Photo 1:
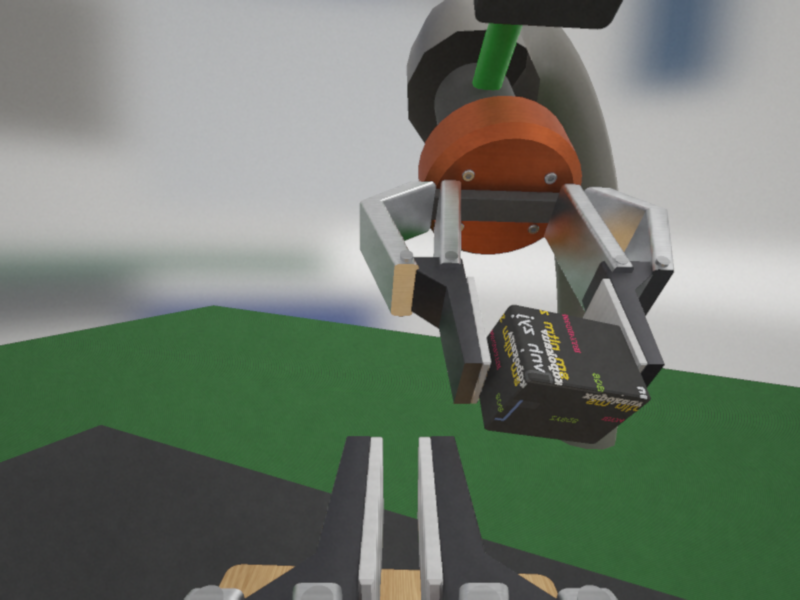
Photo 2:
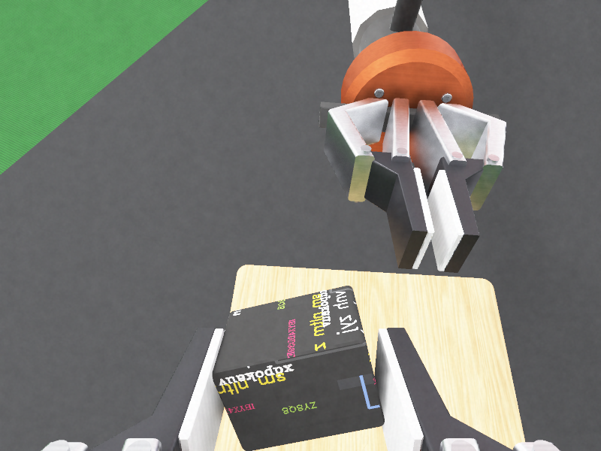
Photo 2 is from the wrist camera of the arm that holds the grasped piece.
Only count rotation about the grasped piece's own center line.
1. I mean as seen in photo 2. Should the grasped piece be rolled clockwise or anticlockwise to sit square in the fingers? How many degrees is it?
14.5 degrees clockwise
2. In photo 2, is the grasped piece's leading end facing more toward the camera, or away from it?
Away
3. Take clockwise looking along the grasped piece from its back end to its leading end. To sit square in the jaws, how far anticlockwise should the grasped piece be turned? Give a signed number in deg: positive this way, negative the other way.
-14.5
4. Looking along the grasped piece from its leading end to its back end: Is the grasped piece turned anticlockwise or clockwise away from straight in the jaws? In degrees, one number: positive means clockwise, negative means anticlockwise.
14.5
